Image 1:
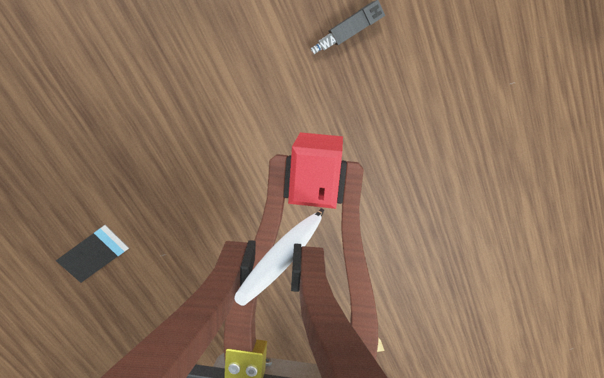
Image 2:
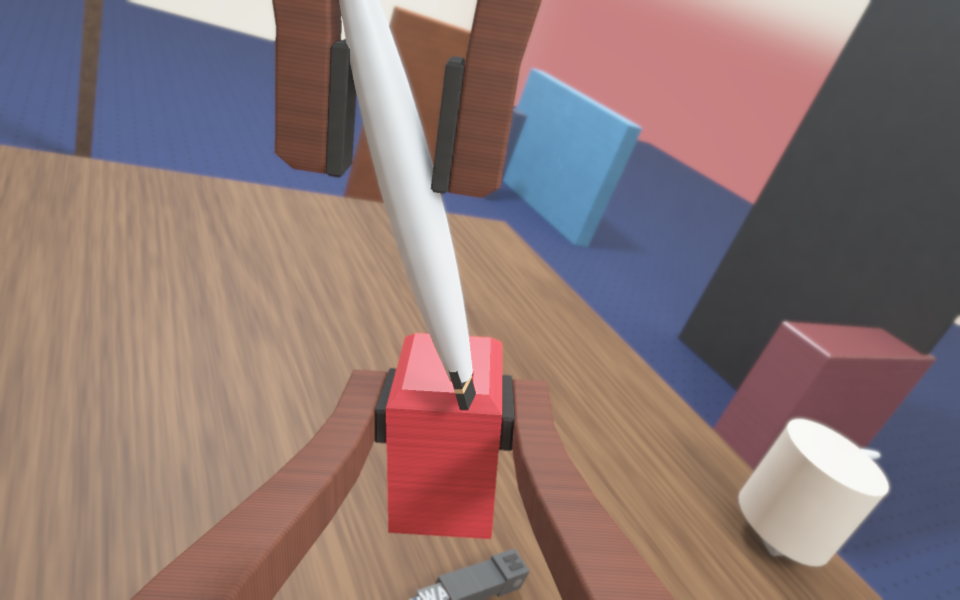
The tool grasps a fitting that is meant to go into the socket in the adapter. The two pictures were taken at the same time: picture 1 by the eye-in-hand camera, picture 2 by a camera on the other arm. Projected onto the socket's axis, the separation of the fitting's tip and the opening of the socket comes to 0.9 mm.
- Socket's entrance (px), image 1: (321, 194)
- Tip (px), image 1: (321, 213)
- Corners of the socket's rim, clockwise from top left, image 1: (319, 187), (324, 188), (323, 200), (318, 199)
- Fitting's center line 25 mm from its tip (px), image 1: (298, 237)
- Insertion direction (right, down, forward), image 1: [0.10, -0.32, 0.94]
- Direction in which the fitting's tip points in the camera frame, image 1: [0.36, -0.28, 0.89]
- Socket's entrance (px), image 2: (466, 379)
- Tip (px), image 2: (468, 402)
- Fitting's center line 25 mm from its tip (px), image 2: (431, 267)
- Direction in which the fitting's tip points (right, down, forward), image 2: [0.21, 0.87, 0.44]
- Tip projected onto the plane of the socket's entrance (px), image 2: (468, 406)
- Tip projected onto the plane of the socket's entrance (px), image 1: (321, 212)
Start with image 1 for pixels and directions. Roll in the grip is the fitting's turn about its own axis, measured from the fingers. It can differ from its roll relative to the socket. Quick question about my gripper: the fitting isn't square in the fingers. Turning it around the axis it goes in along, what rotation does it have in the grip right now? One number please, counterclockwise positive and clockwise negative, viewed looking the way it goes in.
-15°
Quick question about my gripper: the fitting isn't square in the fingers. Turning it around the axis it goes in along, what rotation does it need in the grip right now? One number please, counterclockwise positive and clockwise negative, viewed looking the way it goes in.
15°
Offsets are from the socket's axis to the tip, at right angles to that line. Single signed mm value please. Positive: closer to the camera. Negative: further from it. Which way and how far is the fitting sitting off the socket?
-7.8
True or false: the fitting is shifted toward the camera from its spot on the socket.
False
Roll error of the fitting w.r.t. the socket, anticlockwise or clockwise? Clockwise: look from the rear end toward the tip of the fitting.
Clockwise
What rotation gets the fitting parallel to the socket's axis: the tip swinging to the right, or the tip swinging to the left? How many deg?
15 degrees left
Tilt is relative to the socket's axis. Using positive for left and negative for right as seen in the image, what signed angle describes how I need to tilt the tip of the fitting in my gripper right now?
15°
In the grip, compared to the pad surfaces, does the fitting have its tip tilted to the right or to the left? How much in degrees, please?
21 degrees right
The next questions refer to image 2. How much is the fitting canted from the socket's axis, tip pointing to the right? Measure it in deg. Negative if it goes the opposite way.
15
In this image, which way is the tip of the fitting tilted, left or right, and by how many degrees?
Right, 15 degrees
